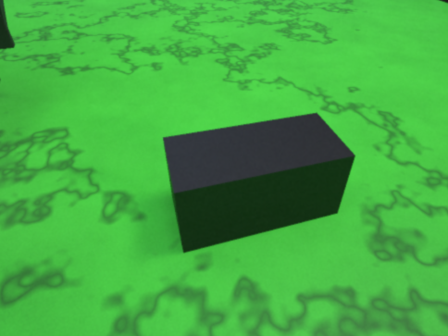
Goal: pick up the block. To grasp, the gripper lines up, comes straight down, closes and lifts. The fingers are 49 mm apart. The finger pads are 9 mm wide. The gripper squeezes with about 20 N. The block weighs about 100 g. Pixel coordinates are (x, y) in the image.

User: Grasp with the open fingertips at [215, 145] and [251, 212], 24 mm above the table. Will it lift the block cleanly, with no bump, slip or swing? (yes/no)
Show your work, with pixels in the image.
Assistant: Way in: clear.
The fingers overlap it by 16 mm from their tips.
Width at the pads: 37 mm
Once gripped, the pads press on it about 5° from head-on.
Weight: about 100 g
Center of mass: [255, 177], 12 mm horizontally from the middle of where it's gripped
The pads can hold that.
Answer: yes
